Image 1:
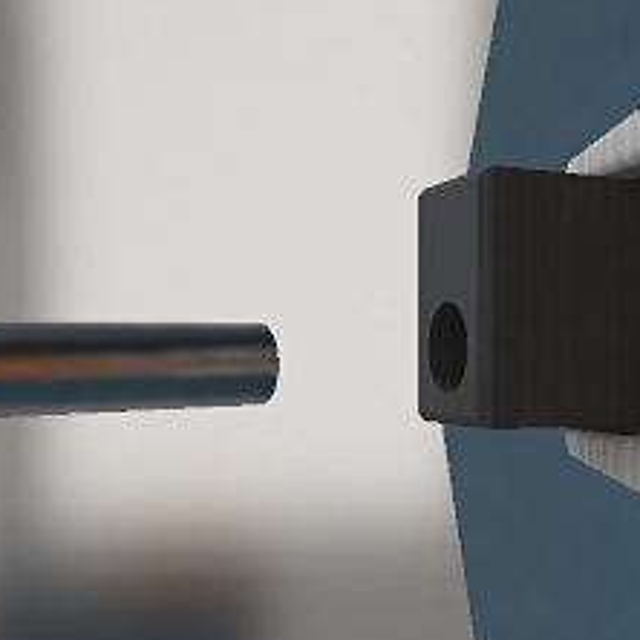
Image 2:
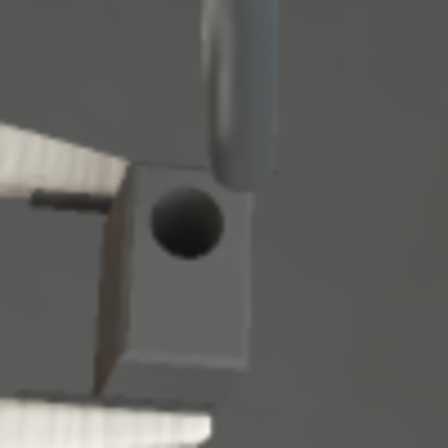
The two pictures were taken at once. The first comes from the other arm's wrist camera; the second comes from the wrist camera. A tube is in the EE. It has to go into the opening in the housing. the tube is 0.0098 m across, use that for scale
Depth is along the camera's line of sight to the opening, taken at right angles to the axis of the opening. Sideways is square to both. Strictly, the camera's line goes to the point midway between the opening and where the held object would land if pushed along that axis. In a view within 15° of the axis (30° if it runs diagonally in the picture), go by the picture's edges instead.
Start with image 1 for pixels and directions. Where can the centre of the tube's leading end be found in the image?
(259, 363)
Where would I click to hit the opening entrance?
(447, 347)
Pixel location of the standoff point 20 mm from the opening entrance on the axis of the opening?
(290, 346)
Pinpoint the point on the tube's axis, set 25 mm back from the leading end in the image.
(36, 368)
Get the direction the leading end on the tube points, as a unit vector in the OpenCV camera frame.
[0.77, -0.02, 0.64]
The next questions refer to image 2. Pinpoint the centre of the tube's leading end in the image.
(242, 161)
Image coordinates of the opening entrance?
(187, 222)
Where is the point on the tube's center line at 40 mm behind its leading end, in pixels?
(240, 41)
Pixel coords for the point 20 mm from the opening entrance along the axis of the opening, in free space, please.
(209, 177)
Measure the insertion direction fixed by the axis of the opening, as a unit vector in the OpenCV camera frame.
[-0.20, 0.54, 0.82]
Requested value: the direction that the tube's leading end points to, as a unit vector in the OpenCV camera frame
[0.00, 0.57, 0.82]
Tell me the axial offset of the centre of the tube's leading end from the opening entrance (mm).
22 mm
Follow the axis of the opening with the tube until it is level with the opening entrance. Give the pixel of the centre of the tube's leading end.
(216, 212)
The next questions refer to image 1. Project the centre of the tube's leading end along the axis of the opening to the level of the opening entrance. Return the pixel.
(432, 363)
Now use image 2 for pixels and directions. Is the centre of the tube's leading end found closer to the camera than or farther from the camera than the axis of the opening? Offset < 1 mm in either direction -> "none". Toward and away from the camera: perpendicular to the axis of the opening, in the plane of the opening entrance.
farther
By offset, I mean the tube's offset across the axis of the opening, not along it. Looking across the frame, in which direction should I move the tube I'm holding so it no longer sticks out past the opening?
To the left.
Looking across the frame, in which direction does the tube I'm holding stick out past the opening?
To the right.
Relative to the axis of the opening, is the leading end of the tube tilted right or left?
right
